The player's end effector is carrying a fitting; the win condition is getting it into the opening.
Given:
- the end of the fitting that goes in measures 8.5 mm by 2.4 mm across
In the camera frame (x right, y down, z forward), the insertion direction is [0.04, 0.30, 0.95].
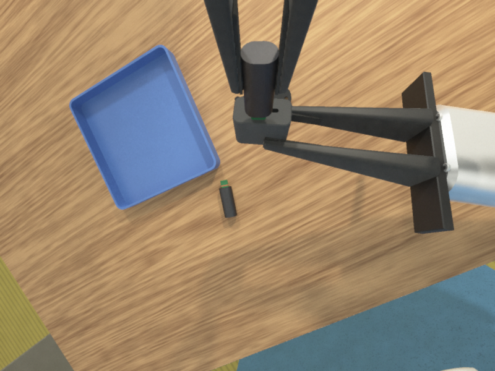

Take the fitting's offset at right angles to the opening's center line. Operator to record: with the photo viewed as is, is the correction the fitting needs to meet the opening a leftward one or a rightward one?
Rightward
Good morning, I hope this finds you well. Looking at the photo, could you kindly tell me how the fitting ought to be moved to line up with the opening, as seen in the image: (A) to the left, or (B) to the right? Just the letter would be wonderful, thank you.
B
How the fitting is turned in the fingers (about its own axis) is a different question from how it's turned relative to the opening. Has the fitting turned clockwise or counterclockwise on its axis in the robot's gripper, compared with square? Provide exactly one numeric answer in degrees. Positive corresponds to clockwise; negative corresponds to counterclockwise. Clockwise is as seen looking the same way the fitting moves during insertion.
0
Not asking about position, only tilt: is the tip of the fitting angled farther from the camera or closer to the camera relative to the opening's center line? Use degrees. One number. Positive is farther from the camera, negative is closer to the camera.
0
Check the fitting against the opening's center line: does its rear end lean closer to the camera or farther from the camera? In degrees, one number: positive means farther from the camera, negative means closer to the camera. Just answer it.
0
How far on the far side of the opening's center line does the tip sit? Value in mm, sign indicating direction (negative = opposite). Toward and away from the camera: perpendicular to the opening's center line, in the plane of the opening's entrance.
-5.7
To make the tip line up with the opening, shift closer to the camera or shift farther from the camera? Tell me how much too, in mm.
farther, 5.7 mm
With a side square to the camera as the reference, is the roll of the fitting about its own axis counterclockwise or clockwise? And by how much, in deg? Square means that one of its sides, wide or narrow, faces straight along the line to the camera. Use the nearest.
0 degrees
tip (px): (258, 117)
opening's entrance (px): (271, 110)
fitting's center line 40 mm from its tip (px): (259, 57)
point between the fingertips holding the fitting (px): (259, 88)
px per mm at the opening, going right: 1.8
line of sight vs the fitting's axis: 35 degrees
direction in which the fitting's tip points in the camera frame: [0.04, 0.30, 0.95]
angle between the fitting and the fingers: 0 degrees
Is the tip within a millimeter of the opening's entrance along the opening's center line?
yes
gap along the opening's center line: 0.5 mm
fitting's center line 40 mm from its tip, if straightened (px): (259, 57)
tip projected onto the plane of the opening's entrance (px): (258, 118)
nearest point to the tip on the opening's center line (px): (271, 109)
